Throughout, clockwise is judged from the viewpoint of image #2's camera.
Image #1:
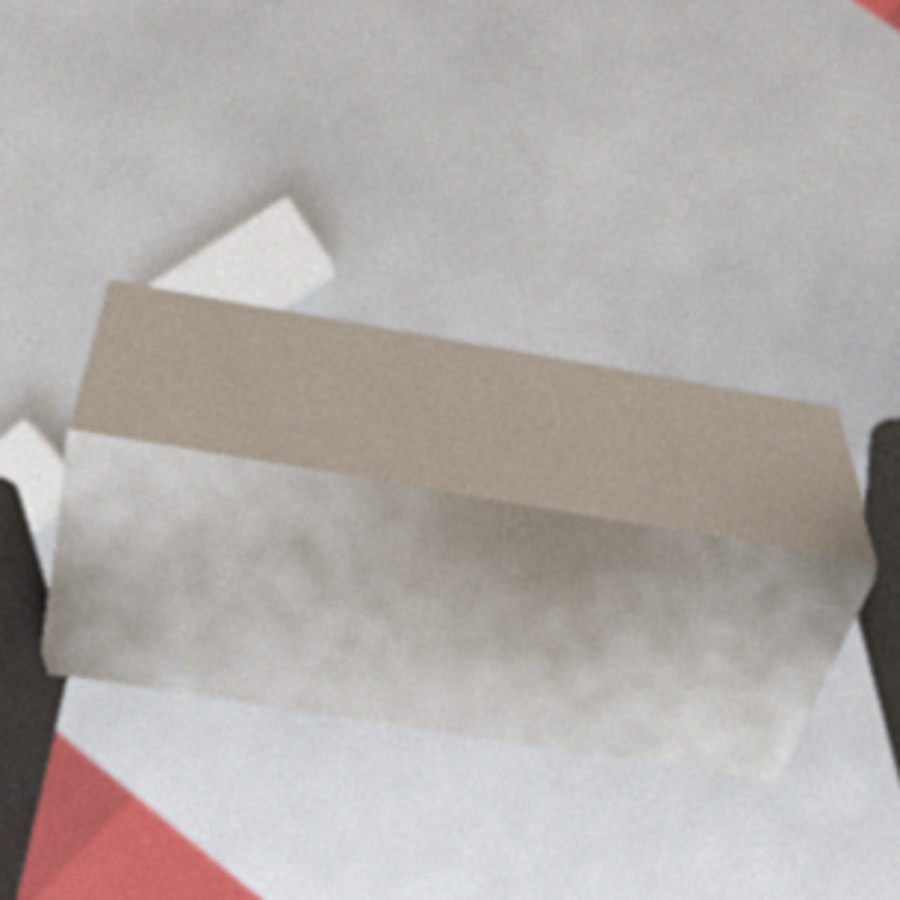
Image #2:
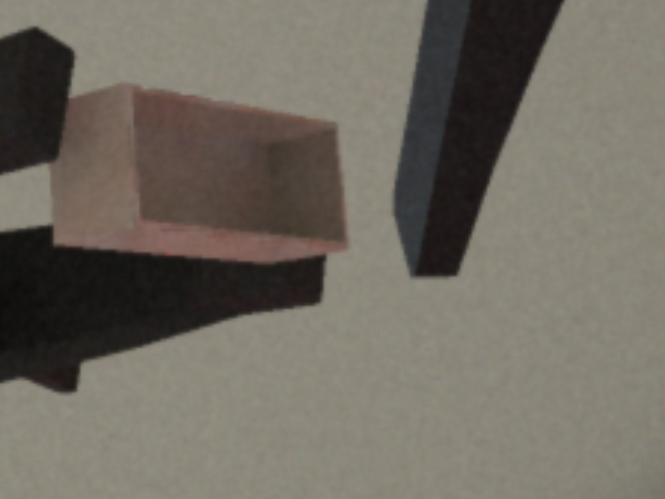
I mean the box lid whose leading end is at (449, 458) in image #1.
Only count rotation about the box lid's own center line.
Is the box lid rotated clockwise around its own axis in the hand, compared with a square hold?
no

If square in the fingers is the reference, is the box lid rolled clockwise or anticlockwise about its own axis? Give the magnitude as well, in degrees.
17° anticlockwise

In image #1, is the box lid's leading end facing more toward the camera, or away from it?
away
